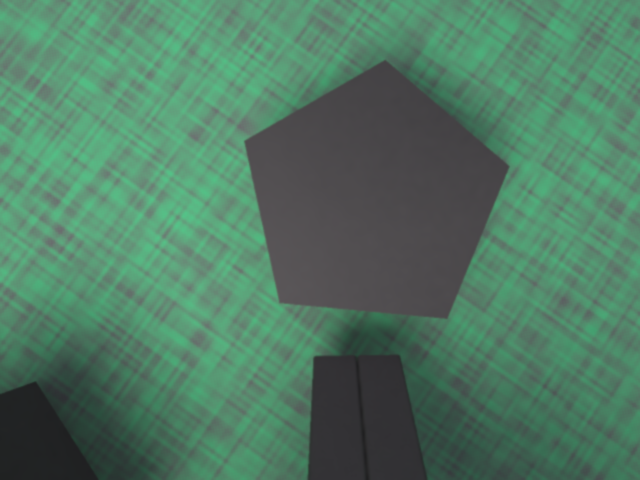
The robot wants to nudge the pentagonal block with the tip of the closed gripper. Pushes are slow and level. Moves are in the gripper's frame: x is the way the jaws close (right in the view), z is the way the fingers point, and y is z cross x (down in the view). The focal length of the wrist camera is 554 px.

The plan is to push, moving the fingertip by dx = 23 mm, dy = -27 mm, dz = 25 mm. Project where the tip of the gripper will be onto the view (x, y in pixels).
[446, 223]

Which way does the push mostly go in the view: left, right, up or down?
up

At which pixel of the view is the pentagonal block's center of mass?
[368, 203]

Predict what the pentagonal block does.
It slides, and turns counterclockwise by about 30° (seen from above).

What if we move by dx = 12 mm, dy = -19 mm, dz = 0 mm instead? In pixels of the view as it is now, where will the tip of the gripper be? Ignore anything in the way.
[416, 322]

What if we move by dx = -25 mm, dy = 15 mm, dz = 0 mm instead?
[254, 416]

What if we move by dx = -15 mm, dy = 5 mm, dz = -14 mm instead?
[289, 445]
